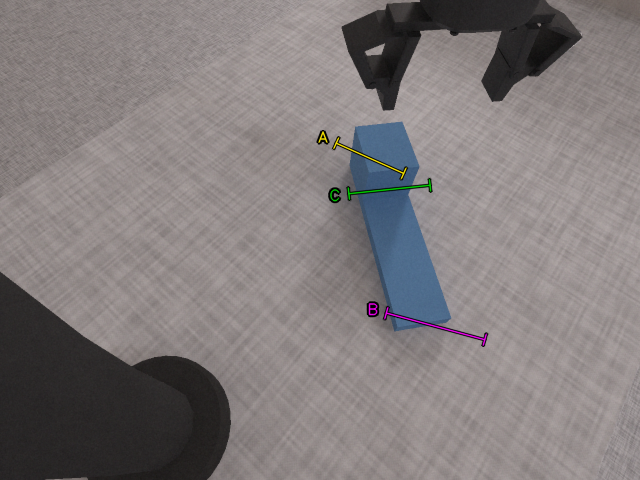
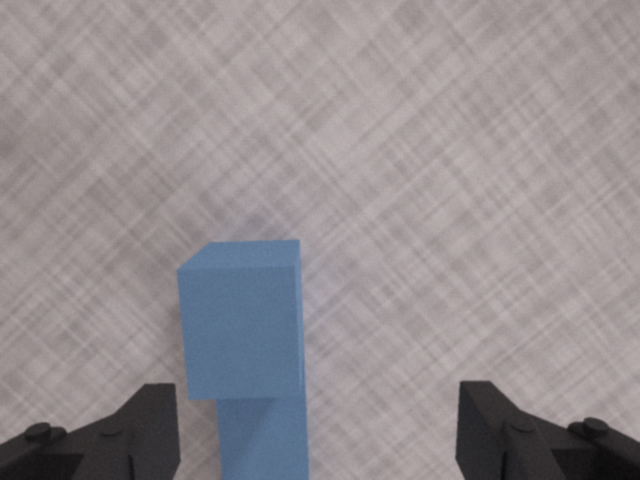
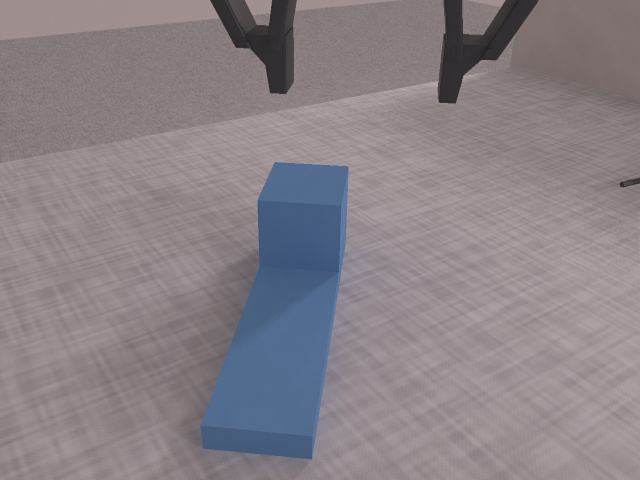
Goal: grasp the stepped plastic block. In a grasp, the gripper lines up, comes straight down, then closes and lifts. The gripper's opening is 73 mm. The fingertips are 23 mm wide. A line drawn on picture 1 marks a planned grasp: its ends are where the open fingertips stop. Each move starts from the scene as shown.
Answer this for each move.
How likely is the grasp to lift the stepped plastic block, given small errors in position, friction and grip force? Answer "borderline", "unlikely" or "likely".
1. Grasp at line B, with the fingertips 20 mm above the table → unlikely
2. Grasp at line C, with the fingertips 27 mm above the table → likely
